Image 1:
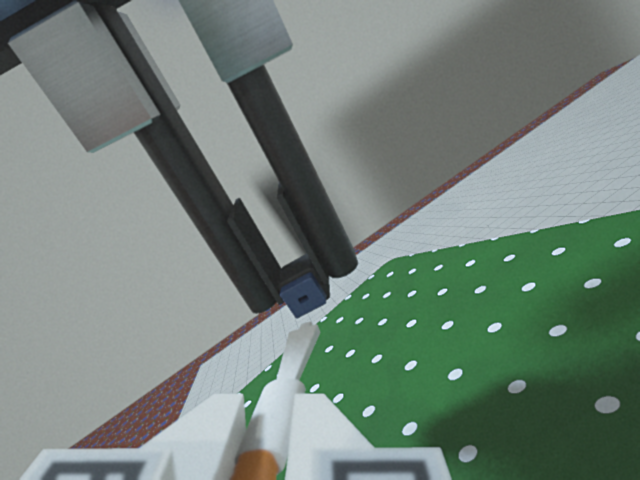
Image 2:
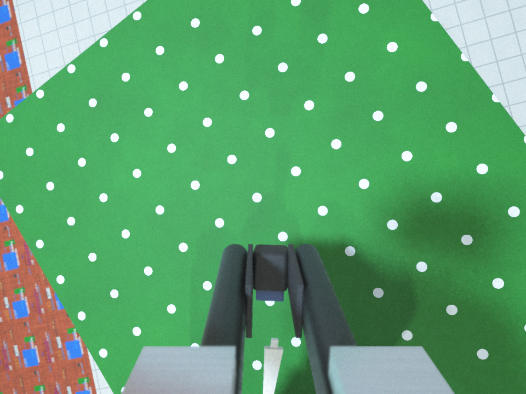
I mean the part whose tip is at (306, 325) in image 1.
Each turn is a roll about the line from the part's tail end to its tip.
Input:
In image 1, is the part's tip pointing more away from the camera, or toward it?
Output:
Away
